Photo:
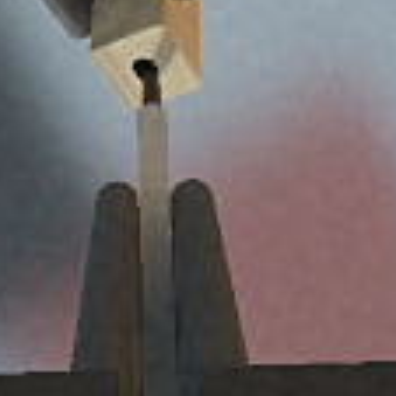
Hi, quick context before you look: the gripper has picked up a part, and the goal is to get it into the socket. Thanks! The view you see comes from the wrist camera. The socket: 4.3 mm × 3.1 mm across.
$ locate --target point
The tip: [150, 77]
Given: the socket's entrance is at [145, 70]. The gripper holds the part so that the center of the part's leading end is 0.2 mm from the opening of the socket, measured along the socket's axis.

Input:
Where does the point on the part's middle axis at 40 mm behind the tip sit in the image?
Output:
[158, 327]
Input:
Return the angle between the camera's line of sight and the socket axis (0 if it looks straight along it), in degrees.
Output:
41.3°
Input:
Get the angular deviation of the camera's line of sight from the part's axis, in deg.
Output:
44.6°
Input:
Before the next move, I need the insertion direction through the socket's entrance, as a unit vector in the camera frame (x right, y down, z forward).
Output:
[0.02, -0.60, 0.80]
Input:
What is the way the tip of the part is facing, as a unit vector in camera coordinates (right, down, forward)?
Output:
[-0.02, -0.64, 0.77]
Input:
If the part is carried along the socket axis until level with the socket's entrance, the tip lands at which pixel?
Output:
[150, 76]
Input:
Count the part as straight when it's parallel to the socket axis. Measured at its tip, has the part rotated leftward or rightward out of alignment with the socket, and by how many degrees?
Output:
Leftward, 2.3°
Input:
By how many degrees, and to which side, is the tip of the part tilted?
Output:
2.3° to the left
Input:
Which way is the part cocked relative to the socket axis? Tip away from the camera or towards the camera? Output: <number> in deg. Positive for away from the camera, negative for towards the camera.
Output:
-2.9
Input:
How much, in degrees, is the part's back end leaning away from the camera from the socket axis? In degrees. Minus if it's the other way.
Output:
+2.9
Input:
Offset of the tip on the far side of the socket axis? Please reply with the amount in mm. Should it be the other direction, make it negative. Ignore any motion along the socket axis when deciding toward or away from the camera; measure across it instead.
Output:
+1.2
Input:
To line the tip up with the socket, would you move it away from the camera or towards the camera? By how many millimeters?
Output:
Towards, 1.2 mm
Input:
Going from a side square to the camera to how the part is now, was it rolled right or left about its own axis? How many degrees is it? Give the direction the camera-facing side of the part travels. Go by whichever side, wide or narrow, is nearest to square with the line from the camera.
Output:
Hard to tell from this view: somewhere between 16.0° left and 25.0° right. A closer look or another angle would help.
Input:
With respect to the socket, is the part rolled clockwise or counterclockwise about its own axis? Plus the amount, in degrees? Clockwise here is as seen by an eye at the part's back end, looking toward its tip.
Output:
Hard to tell from this view: probably between 59.0° clockwise and 18.0° clockwise. I'd look again from closer, or from another side.
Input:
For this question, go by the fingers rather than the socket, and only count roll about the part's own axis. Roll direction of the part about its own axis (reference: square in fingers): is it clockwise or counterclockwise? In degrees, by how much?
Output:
Unclear from this view: probably between 33.0° clockwise and 7.0° counterclockwise. I'd look again from closer, or from another side.
